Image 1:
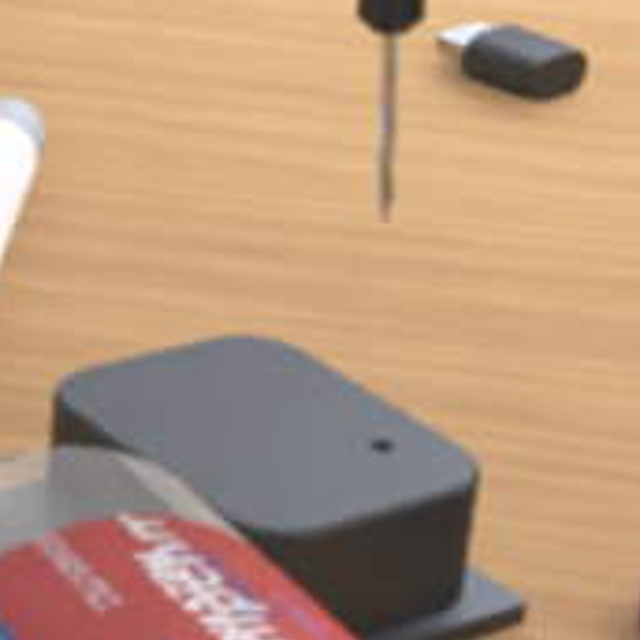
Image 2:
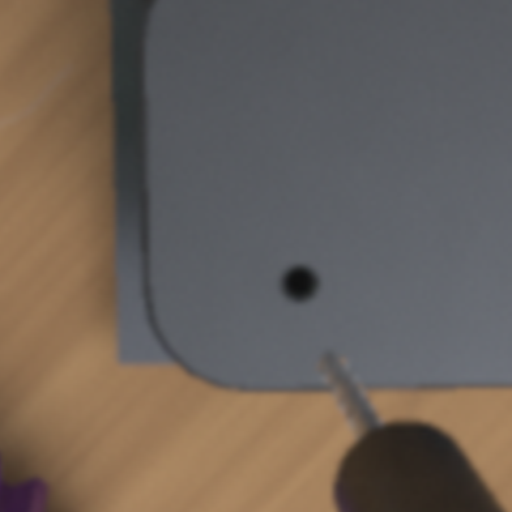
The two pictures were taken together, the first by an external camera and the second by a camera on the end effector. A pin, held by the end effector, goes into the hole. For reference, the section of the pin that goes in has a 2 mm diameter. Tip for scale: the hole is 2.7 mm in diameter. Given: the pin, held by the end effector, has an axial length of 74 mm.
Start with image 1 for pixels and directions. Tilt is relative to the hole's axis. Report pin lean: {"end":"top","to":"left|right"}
{"end":"top","to":"left"}
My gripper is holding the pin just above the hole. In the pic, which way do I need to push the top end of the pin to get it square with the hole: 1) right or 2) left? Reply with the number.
1
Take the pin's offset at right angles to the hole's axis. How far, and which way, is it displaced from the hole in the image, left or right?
3 mm left
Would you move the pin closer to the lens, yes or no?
No
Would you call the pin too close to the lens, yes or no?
Yes
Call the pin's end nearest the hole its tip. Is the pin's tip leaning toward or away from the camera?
It's leaning toward the camera.
